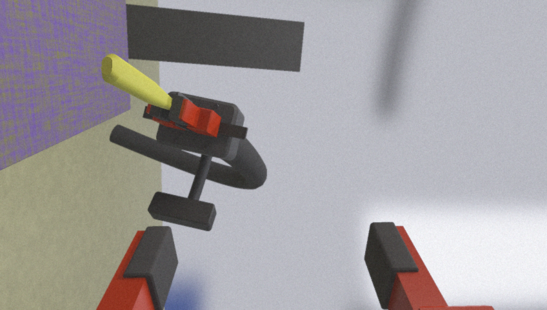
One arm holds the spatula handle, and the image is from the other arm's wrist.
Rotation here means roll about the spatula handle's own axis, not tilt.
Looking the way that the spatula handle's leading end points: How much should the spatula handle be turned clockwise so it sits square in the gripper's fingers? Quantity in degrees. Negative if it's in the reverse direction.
-11.6
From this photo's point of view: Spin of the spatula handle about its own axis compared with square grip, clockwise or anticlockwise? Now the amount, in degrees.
11.6 degrees anticlockwise
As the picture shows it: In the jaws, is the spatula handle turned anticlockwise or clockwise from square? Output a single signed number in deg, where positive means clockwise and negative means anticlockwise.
-11.6
